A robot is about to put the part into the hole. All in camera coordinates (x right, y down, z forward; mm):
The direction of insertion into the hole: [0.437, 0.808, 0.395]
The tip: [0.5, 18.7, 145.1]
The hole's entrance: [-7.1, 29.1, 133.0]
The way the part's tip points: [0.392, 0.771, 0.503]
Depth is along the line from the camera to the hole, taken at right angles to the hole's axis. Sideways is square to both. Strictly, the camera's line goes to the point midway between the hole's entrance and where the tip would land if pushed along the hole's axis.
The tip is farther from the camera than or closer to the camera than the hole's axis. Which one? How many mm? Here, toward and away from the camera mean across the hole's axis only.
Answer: 12 mm farther
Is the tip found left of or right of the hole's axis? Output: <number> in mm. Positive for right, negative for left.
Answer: +13
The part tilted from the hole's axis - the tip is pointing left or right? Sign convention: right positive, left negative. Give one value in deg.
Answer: 0
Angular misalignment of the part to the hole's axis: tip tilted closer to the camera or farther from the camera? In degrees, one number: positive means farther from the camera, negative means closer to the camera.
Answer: +7
